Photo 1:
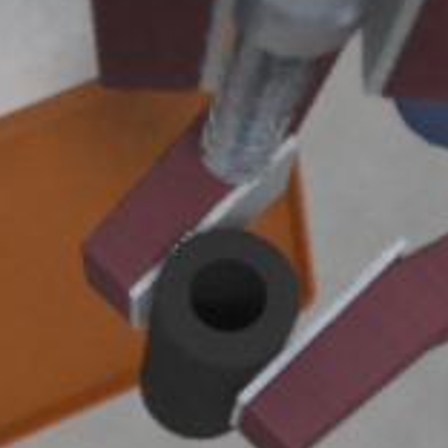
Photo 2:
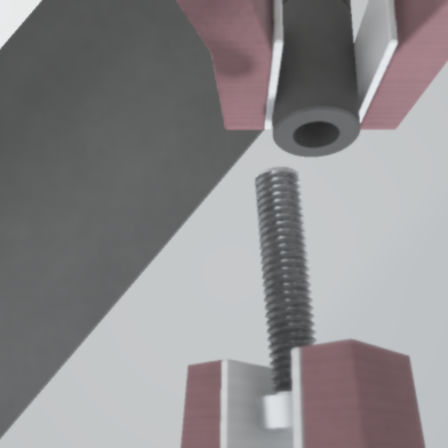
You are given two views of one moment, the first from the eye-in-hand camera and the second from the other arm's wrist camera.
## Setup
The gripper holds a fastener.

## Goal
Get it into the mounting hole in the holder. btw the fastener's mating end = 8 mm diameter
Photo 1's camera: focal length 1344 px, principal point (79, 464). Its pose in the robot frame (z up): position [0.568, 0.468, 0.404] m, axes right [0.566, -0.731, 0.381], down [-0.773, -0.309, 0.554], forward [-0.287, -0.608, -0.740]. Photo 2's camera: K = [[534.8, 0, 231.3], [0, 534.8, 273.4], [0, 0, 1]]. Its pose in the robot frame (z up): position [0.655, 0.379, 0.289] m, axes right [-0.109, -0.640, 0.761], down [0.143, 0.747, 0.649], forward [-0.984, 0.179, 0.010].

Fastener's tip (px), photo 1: (237, 150)
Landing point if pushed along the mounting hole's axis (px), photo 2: (275, 110)
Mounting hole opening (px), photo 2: (316, 135)
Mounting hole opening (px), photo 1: (228, 295)
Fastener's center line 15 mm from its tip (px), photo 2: (284, 260)
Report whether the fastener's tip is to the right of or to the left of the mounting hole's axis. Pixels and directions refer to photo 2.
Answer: Left
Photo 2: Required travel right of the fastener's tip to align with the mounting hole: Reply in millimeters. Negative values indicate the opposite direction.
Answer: 7.3
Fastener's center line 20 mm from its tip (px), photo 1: (266, 71)
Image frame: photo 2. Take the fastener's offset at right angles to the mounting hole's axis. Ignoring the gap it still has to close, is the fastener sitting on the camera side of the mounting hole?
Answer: Yes
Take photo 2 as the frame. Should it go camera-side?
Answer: No.
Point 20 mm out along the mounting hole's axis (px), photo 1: (251, 226)
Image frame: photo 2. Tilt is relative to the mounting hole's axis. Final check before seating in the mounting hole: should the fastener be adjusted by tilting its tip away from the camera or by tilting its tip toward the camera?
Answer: It should be adjusted by tilting its tip 3.9° away from the camera.
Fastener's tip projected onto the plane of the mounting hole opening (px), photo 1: (222, 203)
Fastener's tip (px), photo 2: (276, 176)
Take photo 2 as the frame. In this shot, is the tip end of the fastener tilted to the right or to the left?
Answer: It's tilted to the left.
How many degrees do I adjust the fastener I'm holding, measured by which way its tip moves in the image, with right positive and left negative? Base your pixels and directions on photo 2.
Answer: 3.6°
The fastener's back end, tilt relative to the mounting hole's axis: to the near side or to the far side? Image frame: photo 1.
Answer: Near side
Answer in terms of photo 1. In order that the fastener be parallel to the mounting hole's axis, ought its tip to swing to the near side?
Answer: Yes
